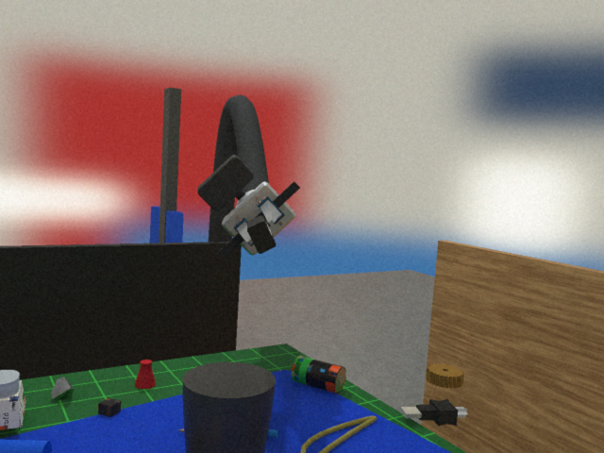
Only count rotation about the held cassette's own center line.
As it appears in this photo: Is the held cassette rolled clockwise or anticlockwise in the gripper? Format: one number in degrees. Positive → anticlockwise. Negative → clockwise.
-17

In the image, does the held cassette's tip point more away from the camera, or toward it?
Toward
